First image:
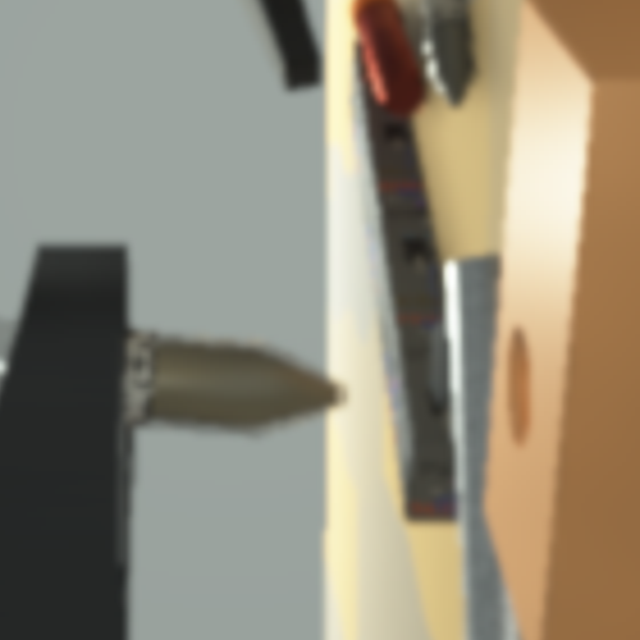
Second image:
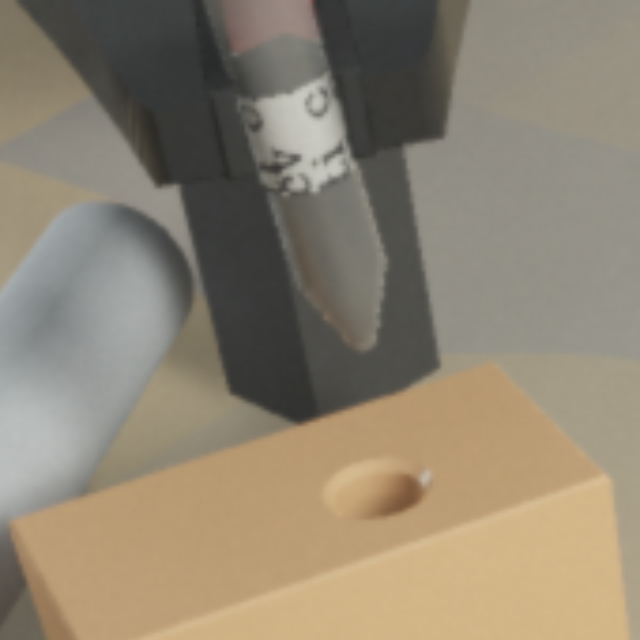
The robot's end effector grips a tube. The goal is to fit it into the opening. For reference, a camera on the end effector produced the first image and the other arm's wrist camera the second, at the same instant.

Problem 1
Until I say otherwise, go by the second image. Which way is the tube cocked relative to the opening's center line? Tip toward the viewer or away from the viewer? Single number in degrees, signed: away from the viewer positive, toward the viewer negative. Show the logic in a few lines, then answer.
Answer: If it were straight, the tube would be seen about 63° from end-on
It's seen about 62° from end-on
Its back end leans 63 - 62 = 1° toward the viewer, so its tip points away from the viewer
=> 1
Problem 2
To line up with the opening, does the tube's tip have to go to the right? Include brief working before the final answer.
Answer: Tip at [364, 345], opening at [377, 488]
Gap along the axis ≈ 16.1 mm
Pushed straight in, it lands at [391, 485]
Its miss has a component of 14.2 px to the right
Scale that way ≈ 9.69 px/mm
Offset = 14.2 / 9.69 = 1.5 mm
=> No
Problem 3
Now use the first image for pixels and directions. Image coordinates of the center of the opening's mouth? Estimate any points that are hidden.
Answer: [518, 386]
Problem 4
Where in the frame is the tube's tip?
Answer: [345, 396]
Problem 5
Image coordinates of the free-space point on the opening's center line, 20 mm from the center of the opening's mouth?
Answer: [304, 385]
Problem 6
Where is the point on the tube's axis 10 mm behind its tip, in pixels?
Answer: [240, 387]
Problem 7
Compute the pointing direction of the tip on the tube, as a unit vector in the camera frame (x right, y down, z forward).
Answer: [0.99, 0.10, 0.07]
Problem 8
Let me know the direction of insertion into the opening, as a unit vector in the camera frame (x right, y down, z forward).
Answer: [1.00, 0.01, 0.01]
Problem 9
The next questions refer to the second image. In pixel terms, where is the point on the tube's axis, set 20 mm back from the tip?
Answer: [304, 153]
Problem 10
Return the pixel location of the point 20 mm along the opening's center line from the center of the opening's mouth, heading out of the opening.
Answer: [342, 311]
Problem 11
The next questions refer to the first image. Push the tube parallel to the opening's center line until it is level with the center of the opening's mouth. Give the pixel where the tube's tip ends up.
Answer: [516, 397]
